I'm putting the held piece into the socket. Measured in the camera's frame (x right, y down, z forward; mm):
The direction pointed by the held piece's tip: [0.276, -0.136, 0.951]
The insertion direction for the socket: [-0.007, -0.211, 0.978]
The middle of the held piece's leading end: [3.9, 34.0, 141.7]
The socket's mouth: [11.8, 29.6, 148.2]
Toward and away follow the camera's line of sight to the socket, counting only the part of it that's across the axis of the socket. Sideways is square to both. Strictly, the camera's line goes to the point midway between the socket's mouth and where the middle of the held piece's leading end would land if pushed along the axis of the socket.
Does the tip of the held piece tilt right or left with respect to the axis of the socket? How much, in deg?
right, 16°
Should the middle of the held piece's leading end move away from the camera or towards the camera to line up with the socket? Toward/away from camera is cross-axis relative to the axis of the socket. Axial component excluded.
towards
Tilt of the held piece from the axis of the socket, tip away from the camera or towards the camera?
away
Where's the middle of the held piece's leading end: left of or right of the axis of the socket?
left
